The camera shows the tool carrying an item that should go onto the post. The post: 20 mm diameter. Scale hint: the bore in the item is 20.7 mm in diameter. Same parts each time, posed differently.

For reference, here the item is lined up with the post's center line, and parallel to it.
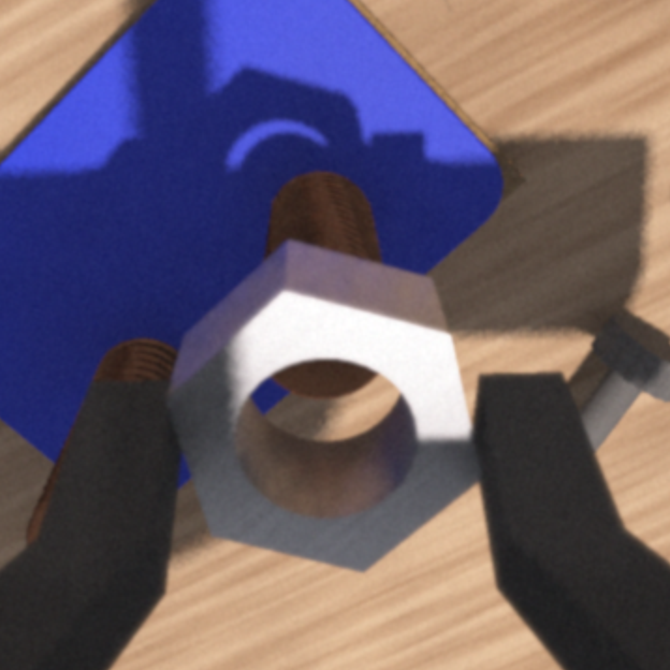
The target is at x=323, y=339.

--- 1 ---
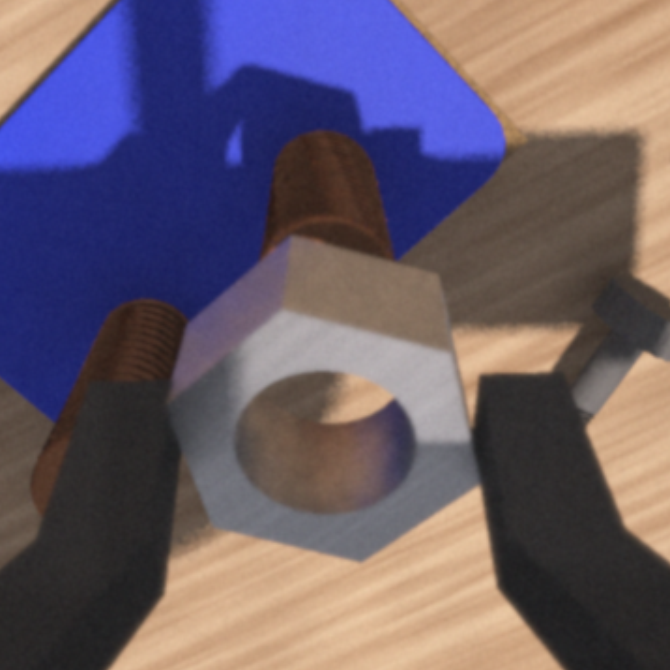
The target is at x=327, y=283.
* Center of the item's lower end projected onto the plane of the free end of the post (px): x=327, y=318

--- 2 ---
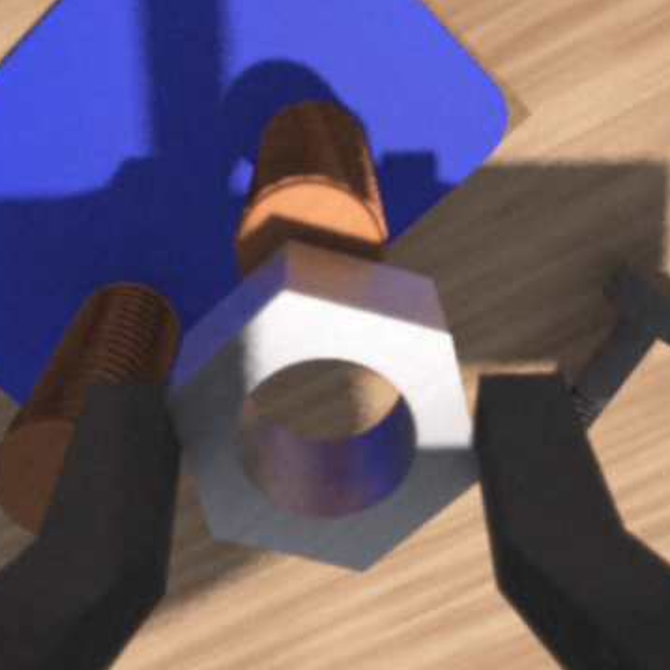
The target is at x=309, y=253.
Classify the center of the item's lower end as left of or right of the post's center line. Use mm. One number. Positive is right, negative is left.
+2.1
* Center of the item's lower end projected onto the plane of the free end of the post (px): x=324, y=360

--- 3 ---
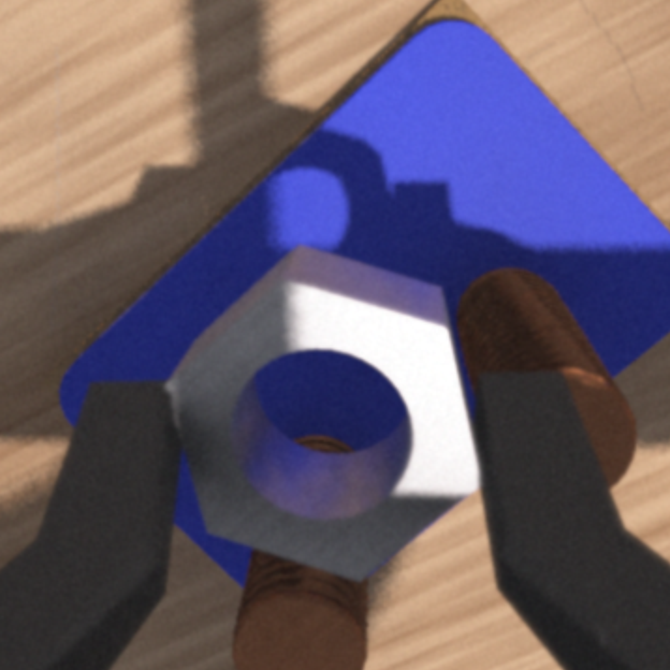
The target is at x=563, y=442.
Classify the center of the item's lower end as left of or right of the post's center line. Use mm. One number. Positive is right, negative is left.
-27.7
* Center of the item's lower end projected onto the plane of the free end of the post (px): x=334, y=372

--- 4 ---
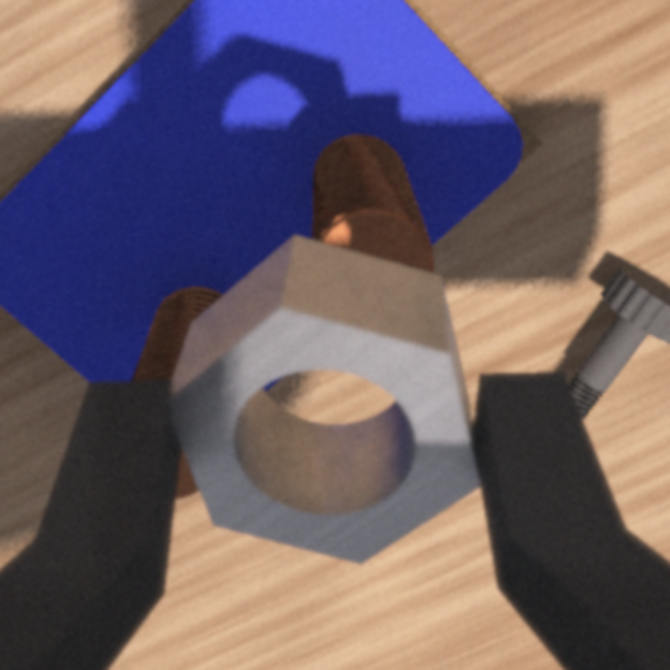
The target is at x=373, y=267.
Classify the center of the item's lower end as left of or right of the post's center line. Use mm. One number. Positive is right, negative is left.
-7.2
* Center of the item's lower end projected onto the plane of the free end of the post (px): x=328, y=270

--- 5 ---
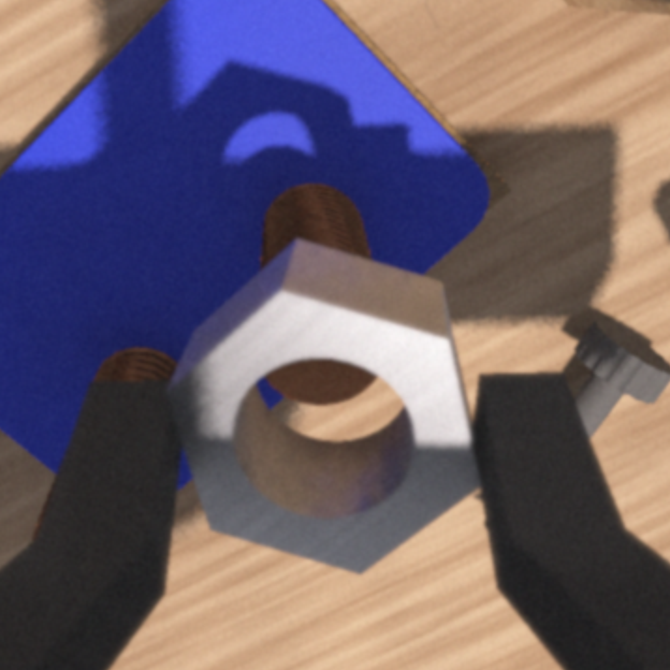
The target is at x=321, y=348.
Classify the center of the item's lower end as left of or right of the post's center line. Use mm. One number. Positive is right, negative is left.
+1.3
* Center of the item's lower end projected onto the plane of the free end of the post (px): x=328, y=327
